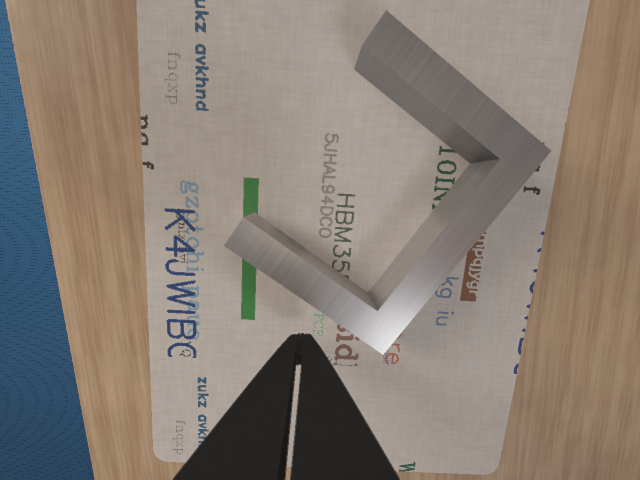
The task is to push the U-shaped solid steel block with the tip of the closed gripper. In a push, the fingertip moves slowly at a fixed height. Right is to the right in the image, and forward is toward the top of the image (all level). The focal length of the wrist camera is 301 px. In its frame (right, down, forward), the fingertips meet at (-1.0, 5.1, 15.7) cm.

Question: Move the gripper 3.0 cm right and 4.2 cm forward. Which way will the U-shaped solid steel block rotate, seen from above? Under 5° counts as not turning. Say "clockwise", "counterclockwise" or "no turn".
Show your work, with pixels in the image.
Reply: The push goes from (301, 338) to (360, 260).
In the image, it goes mostly up.
The center of mass is at (397, 212).
The push's line passes through the center of mass.
Pushing up, through the center of mass, slides it with almost no turn.
Answer: no turn

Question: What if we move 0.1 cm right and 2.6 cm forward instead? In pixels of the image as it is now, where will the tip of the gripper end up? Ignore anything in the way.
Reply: (302, 290)

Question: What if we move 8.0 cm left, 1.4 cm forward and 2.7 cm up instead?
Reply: (107, 340)

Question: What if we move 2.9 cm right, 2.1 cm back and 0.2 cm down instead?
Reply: (355, 371)

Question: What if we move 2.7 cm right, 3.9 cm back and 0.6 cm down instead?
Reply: (350, 396)
